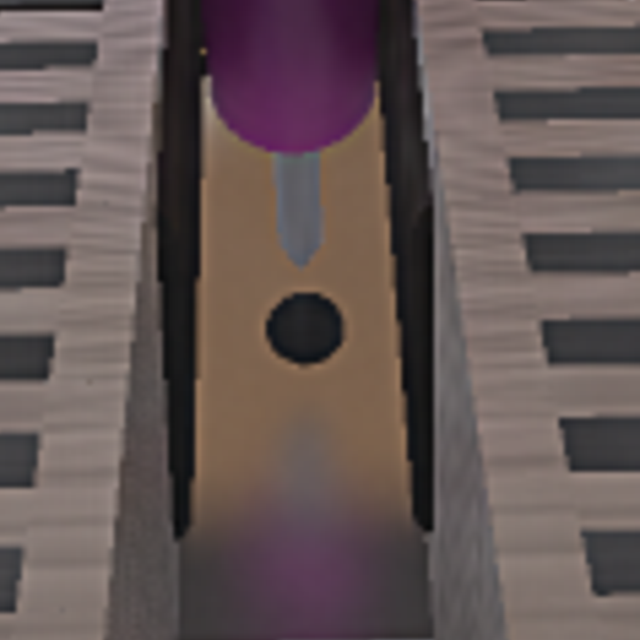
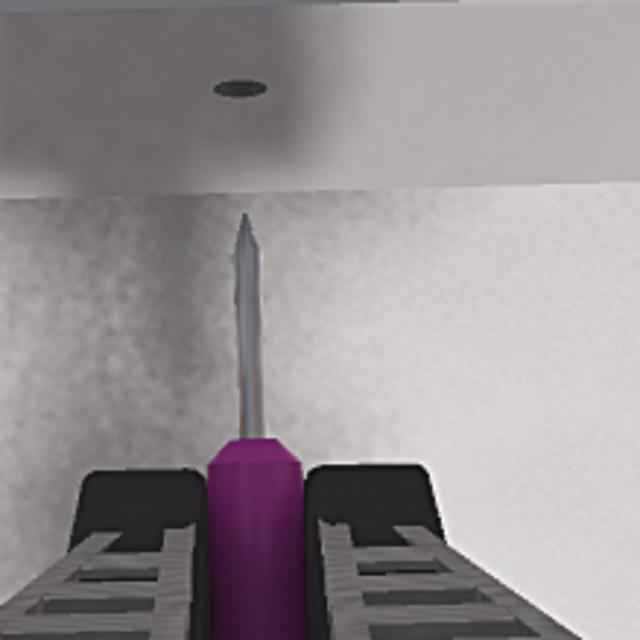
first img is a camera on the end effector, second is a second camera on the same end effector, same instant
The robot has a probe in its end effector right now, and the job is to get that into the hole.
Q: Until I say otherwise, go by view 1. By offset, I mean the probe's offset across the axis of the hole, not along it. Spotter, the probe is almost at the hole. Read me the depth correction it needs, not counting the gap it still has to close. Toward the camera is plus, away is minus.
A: -1.0 mm
